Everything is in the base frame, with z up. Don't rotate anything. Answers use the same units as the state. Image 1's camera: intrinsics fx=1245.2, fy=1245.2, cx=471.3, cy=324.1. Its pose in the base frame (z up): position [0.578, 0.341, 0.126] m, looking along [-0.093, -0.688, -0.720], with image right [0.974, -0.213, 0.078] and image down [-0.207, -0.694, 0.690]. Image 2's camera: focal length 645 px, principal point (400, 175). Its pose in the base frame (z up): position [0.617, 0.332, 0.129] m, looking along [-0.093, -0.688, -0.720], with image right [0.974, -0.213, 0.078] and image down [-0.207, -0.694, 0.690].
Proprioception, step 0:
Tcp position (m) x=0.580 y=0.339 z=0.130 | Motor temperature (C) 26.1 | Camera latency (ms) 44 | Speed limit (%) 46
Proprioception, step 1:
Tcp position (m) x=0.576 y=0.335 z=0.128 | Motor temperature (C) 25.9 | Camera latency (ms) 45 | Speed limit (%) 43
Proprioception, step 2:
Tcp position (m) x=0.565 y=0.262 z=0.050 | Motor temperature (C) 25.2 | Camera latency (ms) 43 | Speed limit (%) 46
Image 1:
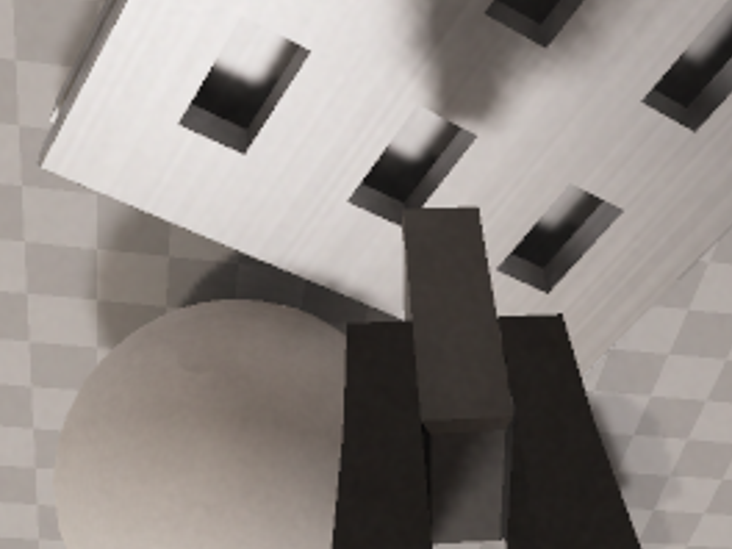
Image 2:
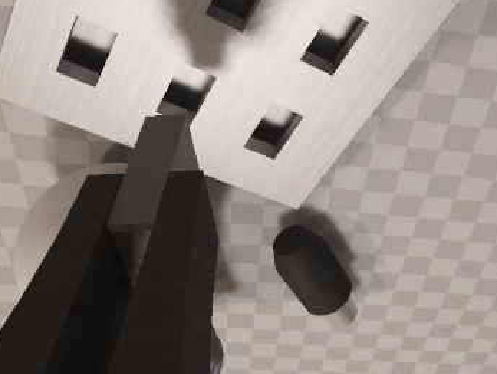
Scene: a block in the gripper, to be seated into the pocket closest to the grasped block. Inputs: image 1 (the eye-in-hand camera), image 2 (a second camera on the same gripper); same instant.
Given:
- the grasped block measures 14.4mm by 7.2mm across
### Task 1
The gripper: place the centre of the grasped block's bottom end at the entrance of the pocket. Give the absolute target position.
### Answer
x=0.562 y=0.259 z=0.030
